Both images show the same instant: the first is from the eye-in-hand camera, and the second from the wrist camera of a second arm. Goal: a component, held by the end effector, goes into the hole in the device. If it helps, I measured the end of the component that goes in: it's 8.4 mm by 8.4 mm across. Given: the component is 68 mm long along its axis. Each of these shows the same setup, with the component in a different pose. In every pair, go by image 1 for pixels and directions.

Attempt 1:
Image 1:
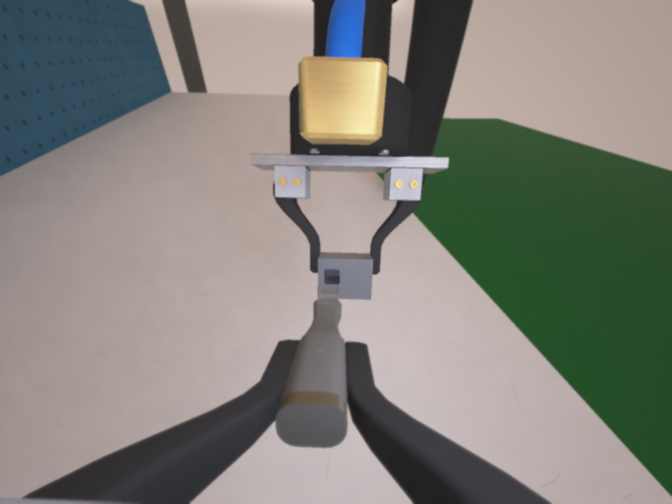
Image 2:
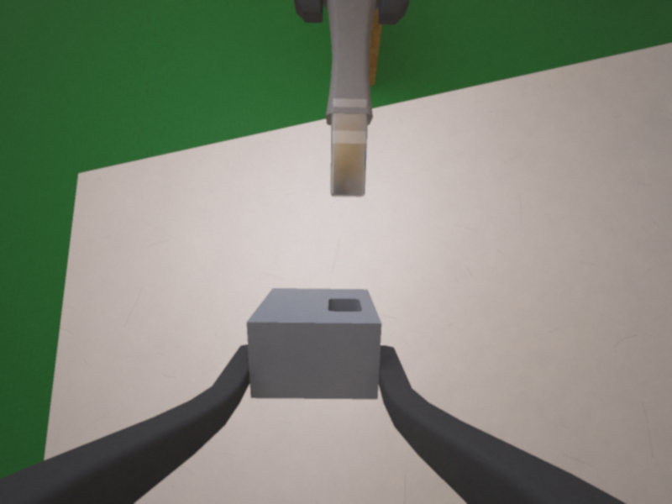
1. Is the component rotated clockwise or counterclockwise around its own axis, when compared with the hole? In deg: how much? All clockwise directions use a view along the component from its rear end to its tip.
0 degrees
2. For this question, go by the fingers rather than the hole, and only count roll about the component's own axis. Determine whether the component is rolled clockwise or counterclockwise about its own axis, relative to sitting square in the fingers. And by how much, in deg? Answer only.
0 degrees
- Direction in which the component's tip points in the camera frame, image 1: [0.02, -0.17, 0.98]

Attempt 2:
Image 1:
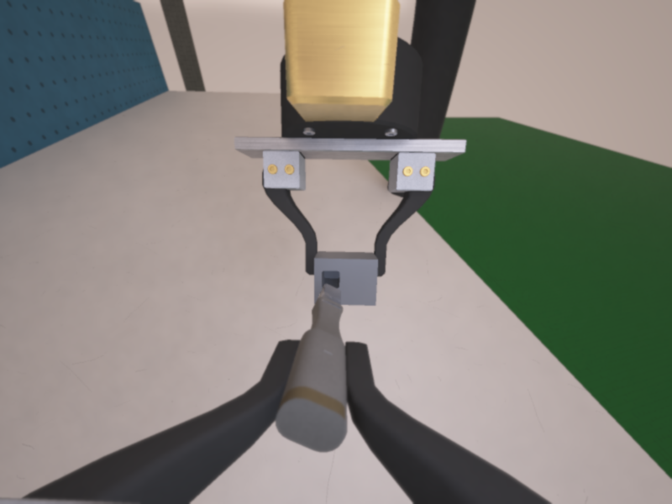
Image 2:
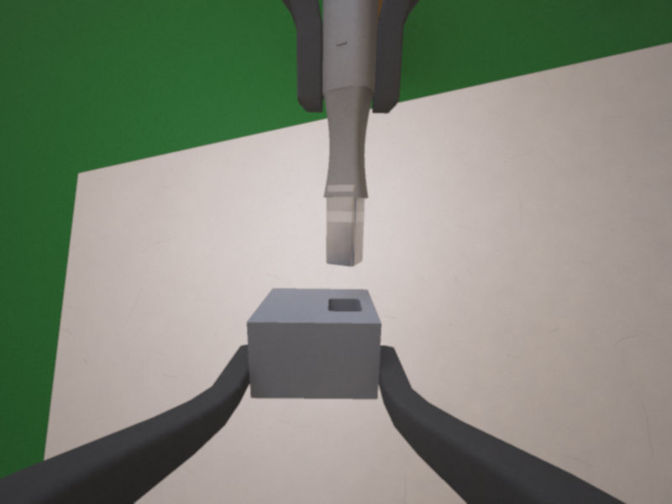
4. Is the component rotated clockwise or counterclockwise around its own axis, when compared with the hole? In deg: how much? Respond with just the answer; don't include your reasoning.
Clockwise, 25 degrees
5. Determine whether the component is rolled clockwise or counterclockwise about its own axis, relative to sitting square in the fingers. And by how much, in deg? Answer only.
Clockwise, 25 degrees
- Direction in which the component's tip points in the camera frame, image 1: [0.02, -0.17, 0.98]

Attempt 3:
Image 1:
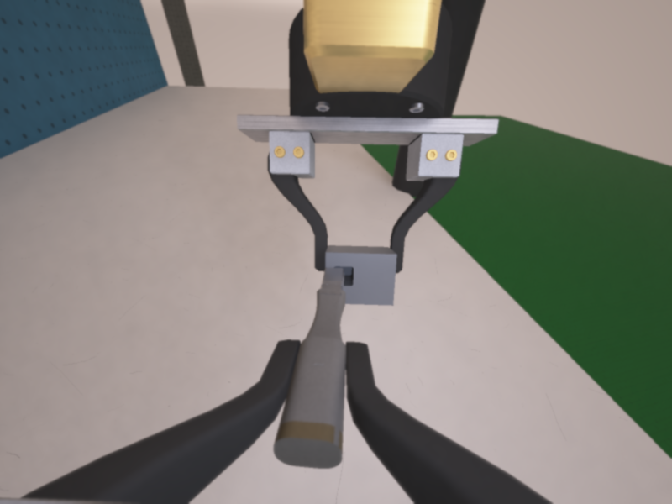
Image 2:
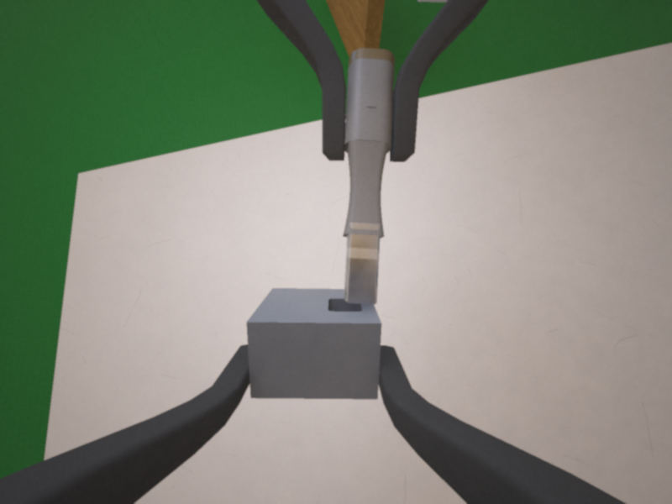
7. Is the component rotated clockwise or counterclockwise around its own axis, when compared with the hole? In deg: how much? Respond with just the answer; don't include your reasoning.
0 degrees
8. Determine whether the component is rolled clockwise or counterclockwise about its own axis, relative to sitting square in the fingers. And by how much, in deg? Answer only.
0 degrees
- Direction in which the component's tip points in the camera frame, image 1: [0.07, -0.40, 0.91]

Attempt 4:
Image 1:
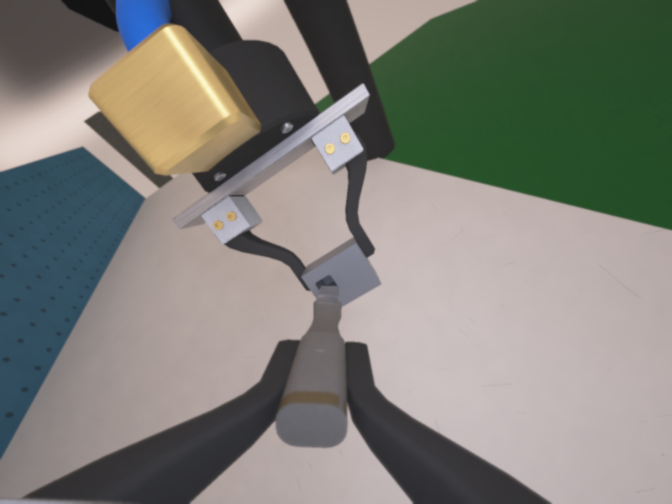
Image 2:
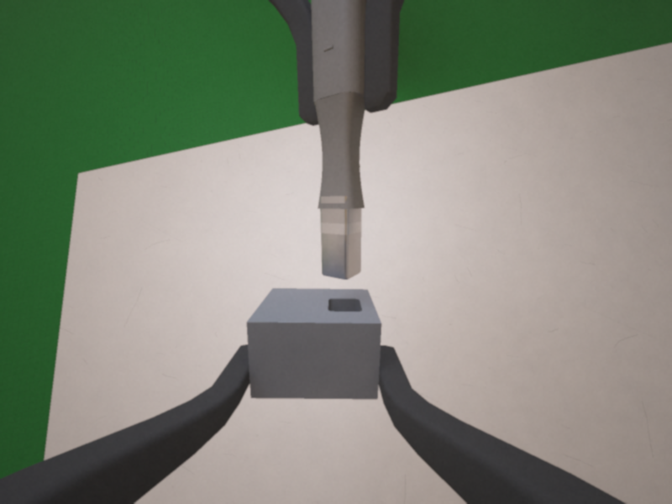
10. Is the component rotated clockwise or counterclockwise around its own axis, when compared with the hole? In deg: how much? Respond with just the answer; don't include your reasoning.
Clockwise, 34 degrees
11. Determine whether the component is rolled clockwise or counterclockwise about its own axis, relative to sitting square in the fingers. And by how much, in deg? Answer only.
0 degrees
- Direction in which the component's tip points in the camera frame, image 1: [0.02, -0.17, 0.98]

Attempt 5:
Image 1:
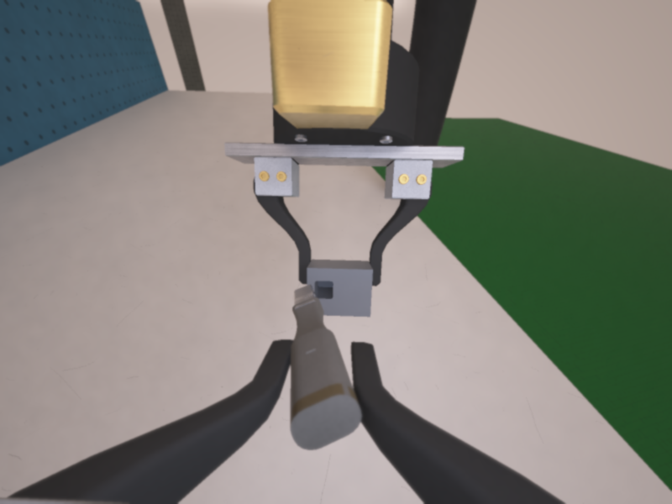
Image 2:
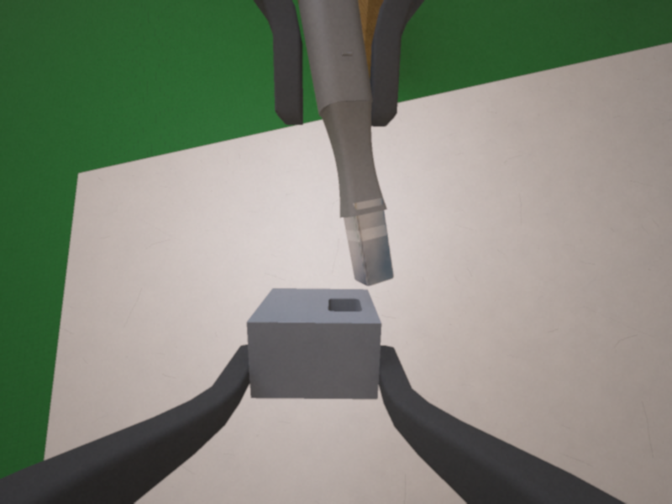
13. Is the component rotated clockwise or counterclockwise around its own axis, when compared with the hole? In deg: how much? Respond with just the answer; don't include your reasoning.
Counterclockwise, 21 degrees
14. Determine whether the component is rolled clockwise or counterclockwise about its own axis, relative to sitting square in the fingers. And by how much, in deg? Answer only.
Counterclockwise, 21 degrees
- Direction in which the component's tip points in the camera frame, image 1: [-0.18, -0.17, 0.97]
